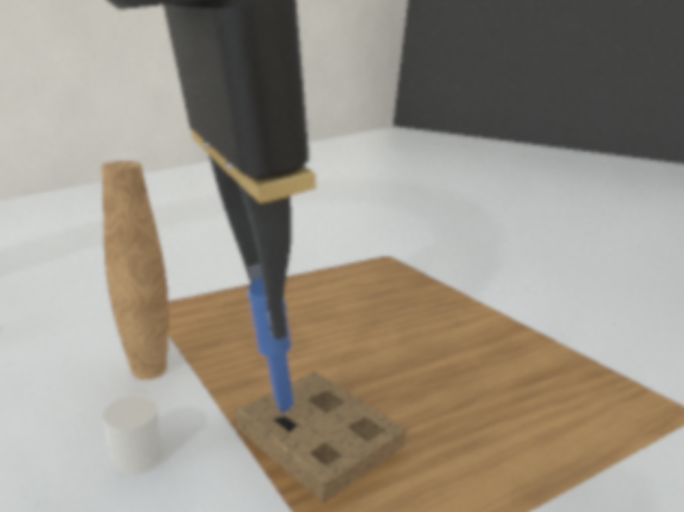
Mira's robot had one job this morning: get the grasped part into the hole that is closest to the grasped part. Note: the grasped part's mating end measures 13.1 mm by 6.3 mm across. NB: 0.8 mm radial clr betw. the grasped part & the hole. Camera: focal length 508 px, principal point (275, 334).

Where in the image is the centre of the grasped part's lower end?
(283, 405)
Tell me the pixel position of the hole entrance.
(286, 423)
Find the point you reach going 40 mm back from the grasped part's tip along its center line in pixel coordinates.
(275, 349)
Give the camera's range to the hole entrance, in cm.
29.3 cm
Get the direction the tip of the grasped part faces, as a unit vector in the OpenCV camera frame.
[0.12, 0.80, 0.59]
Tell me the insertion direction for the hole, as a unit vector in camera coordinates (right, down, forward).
[-0.01, 0.86, 0.50]
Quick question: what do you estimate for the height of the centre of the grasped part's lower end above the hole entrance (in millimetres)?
11.6 mm
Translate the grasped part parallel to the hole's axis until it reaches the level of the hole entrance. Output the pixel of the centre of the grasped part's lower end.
(283, 421)
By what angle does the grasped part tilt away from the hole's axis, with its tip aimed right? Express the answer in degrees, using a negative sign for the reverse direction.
+7.6
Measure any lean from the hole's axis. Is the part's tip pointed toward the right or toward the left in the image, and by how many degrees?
Toward the right, 7.6°
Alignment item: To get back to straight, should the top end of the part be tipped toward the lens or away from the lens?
The top end should be tipped 6.5° away from the lens.
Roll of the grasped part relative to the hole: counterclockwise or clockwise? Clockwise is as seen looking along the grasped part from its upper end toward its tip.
clockwise
